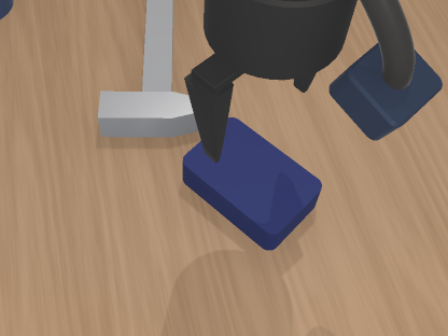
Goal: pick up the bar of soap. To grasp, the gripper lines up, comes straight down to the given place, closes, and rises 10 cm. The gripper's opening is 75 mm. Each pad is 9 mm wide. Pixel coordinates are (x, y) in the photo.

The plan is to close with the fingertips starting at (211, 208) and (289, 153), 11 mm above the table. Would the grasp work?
Yes
